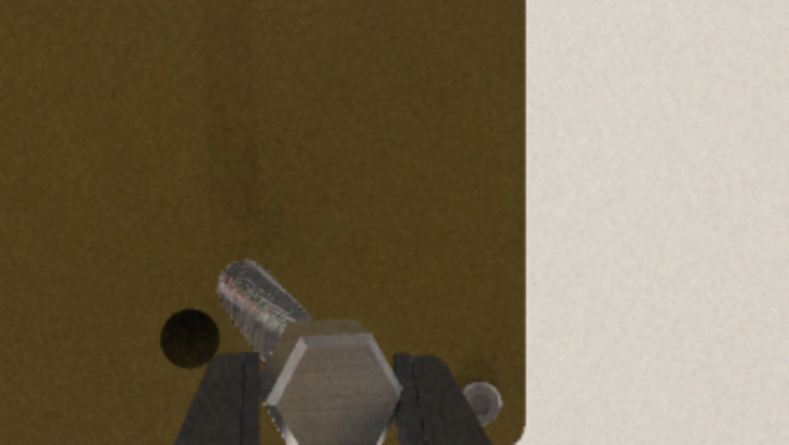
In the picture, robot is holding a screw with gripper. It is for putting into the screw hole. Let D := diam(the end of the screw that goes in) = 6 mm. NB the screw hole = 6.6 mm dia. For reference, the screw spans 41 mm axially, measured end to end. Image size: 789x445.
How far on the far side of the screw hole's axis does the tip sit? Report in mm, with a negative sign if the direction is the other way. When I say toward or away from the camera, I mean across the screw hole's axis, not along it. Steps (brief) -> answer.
Tip at (243,286), screw hole at (190,338)
Gap along the axis ≈ 4.5 mm
Pushed straight in, it lands at (242,274)
Its miss has a component of 60.9 px closer to the camera
Scale that way ≈ 9.04 px/mm
Offset = 60.9 / 9.04 = 6.7 mm
Final answer: -6.7

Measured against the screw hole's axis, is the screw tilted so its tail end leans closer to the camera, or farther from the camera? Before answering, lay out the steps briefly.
Tip at (243,286)
30 mm back along its center line: (304,360)
If it were straight, that would be at (256,391)
The difference has a component of 25.8 px closer to the camera
At about 12.16 px/mm, that's 25.8 / 12.16 = 2.1 mm
Its tail end leans asin(2.1 / 30) = 4° that way, so its tip points farther from the camera
Final answer: closer

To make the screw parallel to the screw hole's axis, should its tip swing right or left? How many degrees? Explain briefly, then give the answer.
Tip at (243,286)
30 mm back along its center line: (304,360)
If it were straight, that would be at (256,391)
The difference has a component of 49.2 px right
At about 12.05 px/mm, that's 49.2 / 12.05 = 4.1 mm
Its tail end leans asin(4.1 / 30) = 8° that way, so its tip points left
Final answer: right, 8°

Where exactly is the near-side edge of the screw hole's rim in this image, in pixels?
(188,308)

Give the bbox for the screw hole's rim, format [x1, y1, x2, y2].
[160, 309, 219, 368]

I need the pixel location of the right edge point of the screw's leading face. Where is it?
(269,284)

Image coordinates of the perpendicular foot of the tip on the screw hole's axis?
(189,352)

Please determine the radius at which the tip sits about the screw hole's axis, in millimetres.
9.1 mm
